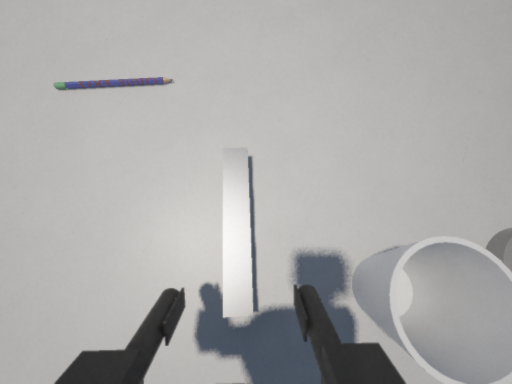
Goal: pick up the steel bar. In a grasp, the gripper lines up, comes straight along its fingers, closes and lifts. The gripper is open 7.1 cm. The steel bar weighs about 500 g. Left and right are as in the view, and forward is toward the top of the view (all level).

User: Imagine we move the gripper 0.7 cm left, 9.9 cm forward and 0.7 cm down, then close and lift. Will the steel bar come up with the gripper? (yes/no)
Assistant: no

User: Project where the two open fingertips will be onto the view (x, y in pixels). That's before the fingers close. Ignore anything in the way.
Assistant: (190, 161) and (277, 160)

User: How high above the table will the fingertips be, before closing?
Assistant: 4.6 cm
